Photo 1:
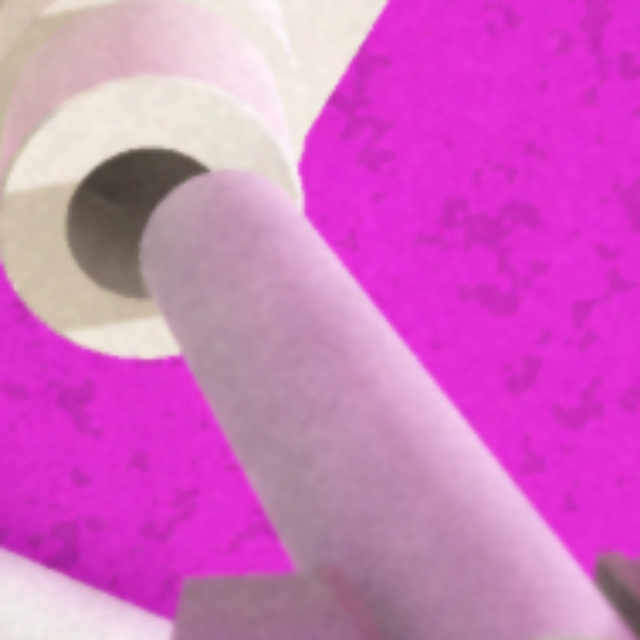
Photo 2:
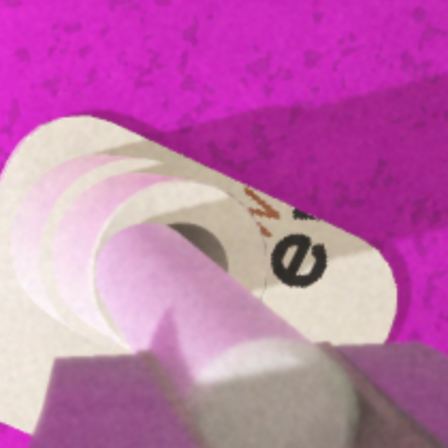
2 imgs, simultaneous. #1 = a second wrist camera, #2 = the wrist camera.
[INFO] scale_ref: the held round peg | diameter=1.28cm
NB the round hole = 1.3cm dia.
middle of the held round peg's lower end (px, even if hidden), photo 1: (217, 243)
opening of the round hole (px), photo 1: (147, 225)
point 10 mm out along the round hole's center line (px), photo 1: (151, 279)
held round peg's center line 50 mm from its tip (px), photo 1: (436, 581)
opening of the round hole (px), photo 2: (180, 272)
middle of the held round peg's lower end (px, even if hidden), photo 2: (144, 271)
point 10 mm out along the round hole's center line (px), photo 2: (208, 282)
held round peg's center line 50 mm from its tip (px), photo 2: (227, 370)
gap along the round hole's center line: 2.0 mm
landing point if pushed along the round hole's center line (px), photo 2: (139, 269)
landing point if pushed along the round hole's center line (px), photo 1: (216, 232)
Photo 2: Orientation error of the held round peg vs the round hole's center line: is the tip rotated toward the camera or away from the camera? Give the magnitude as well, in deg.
away, 8.6 degrees
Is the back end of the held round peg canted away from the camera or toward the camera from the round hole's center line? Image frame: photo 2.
toward
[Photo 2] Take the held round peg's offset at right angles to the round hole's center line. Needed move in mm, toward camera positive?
-5.2 mm
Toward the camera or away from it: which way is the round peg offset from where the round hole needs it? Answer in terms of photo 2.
Toward
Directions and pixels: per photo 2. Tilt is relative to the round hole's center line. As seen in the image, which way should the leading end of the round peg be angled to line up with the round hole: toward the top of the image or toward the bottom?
bottom
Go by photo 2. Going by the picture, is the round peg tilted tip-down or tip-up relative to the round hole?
tip-up
